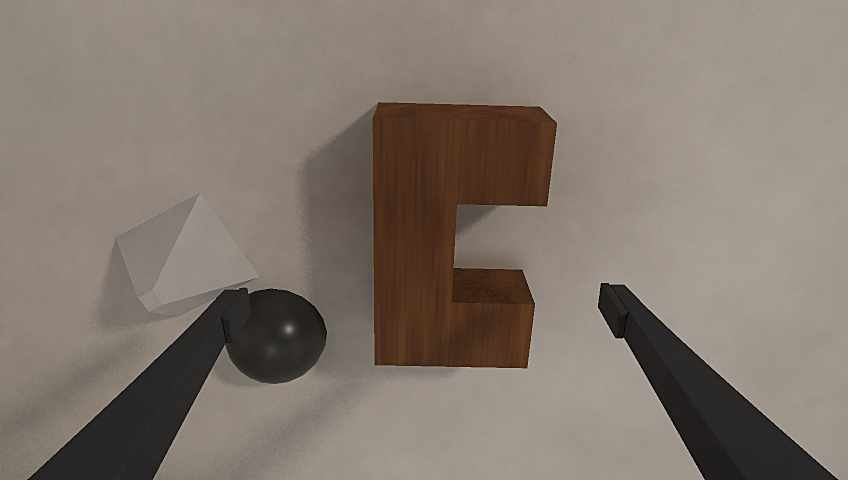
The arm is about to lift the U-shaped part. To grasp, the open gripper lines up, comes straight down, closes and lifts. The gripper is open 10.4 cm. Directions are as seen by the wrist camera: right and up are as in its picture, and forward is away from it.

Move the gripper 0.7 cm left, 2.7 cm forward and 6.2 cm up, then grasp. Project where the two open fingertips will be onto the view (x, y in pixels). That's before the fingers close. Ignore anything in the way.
[253, 111] and [554, 107]

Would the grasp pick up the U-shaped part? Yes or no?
No
